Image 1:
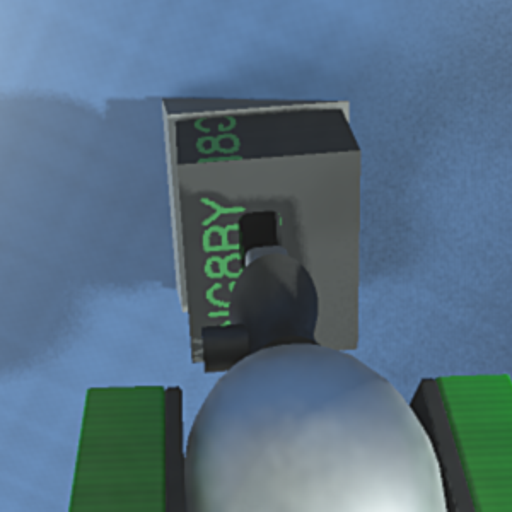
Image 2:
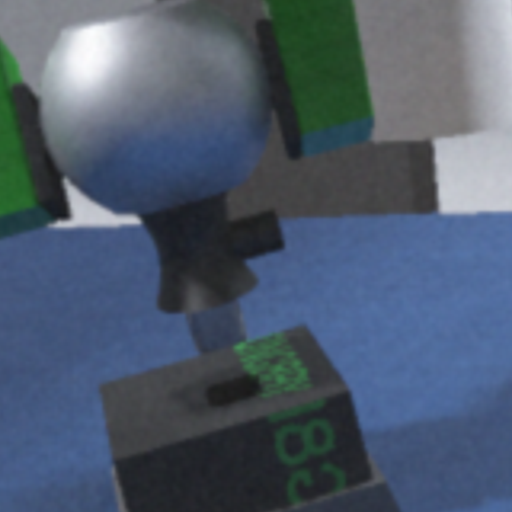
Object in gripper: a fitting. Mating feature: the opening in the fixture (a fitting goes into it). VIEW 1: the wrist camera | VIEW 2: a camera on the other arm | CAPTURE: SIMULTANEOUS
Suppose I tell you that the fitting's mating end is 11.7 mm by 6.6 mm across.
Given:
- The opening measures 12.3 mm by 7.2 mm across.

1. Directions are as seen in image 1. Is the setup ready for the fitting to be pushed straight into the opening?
Yes. It's lined up and straight, so slide it straight in.

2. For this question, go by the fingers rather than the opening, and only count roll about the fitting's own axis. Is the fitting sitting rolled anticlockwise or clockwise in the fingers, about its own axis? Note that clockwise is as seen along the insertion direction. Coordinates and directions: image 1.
anticlockwise

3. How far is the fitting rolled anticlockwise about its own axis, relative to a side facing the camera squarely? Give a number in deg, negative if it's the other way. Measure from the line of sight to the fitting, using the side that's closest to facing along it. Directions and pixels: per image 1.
-7
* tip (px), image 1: (267, 275)
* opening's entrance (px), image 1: (260, 242)
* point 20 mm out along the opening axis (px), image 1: (281, 353)
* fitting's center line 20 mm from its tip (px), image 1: (291, 403)
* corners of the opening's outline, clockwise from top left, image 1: (237, 213), (281, 209), (282, 270), (240, 273)
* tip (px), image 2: (220, 339)
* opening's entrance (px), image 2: (234, 390)
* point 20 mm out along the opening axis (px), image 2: (193, 240)
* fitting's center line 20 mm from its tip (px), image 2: (179, 188)
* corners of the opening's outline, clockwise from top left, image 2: (202, 387), (256, 371), (266, 393), (210, 409)
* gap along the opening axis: 6.8 mm
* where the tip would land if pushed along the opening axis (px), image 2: (233, 390)
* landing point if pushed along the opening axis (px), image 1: (260, 242)
